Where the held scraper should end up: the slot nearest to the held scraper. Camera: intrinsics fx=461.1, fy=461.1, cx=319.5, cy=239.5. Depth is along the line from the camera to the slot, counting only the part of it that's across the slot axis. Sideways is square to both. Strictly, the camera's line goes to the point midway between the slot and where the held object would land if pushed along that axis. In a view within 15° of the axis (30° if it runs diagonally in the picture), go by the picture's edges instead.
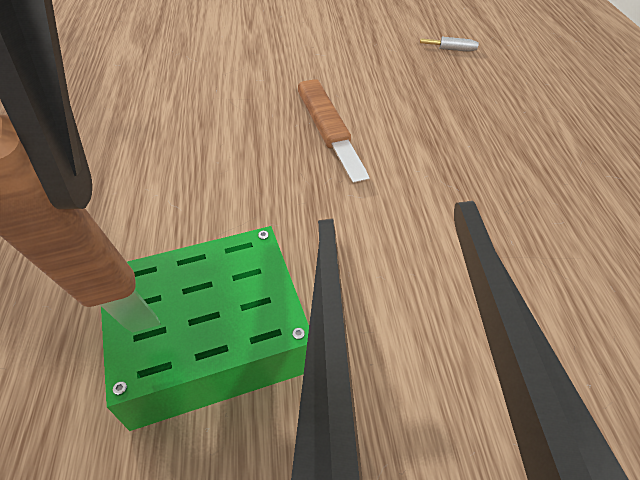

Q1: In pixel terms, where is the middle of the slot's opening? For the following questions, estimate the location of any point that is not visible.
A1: (149,334)
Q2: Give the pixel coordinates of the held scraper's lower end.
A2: (146,327)
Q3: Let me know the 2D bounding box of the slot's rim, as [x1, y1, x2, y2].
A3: [132, 326, 166, 342]
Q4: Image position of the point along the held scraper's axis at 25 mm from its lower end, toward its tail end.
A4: (125,305)
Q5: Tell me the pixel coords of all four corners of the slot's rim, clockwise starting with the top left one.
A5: (132,335), (165,326), (166,332), (133,342)
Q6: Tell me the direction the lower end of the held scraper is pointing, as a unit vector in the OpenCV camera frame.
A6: [-0.03, 0.48, 0.88]
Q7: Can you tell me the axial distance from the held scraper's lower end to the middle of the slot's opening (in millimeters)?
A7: 11.3
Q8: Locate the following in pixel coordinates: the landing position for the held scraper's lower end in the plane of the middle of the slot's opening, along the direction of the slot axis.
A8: (154,341)
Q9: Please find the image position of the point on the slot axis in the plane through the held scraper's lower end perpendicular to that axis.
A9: (142,320)
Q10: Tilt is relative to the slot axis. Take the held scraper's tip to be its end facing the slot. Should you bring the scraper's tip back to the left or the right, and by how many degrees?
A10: The left, 6°
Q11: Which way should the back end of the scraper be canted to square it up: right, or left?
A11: It should be canted right.
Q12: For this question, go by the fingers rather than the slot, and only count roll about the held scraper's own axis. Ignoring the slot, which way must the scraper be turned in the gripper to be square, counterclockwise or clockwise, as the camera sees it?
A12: It must be turned clockwise in the gripper.
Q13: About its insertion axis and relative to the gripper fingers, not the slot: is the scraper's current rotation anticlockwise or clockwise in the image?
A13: anticlockwise
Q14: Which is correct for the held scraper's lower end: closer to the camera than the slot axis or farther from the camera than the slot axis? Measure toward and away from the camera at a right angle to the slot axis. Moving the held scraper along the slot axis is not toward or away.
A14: closer
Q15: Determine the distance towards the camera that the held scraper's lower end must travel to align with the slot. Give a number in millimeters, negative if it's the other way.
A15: -4.1
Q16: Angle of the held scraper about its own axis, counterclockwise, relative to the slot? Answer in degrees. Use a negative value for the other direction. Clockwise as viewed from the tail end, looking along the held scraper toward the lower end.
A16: -2
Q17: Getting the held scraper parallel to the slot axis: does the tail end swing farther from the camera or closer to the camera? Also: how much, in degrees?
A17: 9° farther
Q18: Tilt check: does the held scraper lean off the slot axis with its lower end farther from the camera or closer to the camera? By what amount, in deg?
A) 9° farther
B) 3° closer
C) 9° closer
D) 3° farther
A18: A
